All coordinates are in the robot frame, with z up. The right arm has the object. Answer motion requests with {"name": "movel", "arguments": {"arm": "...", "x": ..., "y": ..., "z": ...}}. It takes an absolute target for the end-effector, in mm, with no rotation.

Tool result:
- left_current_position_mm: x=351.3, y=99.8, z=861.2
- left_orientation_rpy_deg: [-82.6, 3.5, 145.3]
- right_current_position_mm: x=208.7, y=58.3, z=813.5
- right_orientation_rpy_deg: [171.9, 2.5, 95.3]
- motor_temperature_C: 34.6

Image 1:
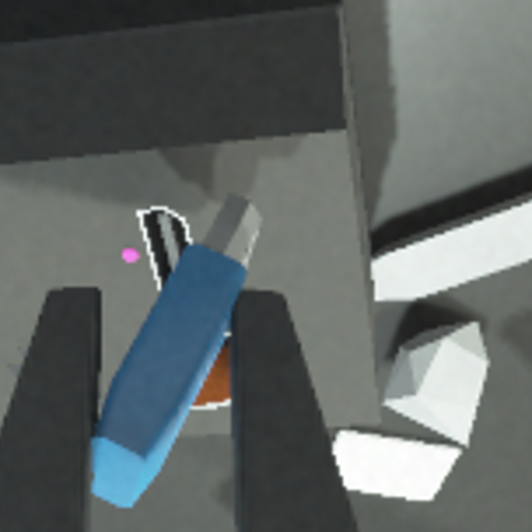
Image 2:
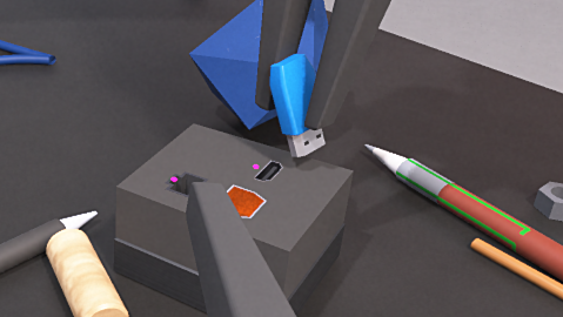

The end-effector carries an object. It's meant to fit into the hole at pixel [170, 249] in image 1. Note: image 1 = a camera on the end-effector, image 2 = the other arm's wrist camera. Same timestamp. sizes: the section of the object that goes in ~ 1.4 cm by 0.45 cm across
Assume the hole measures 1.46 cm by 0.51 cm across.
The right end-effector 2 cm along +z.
{"name": "movel", "arguments": {"arm": "right", "x": 208.7, "y": 58.3, "z": 833.5}}
